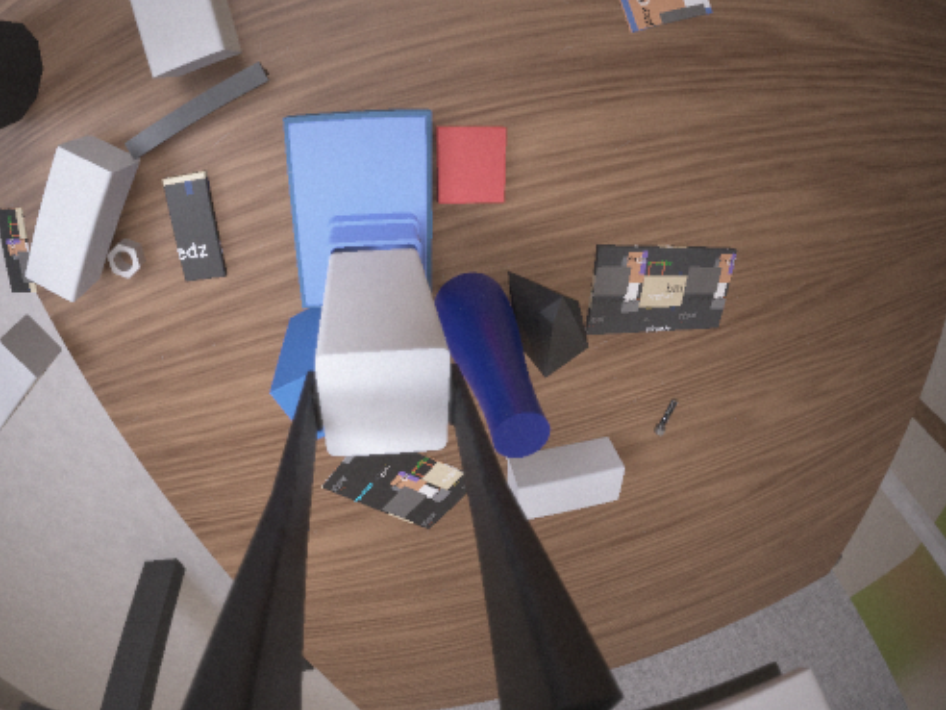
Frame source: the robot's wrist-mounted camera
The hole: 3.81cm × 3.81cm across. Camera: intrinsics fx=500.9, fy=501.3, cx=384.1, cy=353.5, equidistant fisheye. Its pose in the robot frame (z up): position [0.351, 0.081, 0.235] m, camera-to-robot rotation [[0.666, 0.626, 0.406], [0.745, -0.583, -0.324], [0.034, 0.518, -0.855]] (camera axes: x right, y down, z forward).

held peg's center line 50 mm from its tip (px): [380, 351]
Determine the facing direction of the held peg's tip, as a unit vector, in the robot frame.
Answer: [-0.01, -0.01, -1.00]
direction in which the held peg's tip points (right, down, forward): [-0.05, -0.52, 0.85]
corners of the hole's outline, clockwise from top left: [329, 247], [417, 243], [418, 321], [336, 325]
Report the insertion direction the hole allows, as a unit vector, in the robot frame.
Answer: [0.00, 0.00, -1.00]
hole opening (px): [375, 285]
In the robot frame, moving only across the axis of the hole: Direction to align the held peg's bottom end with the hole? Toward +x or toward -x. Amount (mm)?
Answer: +x, 1.4 mm
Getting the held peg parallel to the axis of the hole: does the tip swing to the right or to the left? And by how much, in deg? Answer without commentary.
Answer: right, 1 deg
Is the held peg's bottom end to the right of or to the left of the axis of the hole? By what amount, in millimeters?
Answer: left, 0.1 mm
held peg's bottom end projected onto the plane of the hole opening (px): [375, 281]
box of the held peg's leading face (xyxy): [328, 248, 419, 331]
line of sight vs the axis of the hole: 23 deg
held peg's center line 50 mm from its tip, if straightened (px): [378, 351]
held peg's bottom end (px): [375, 291]
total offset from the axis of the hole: 1.8 mm
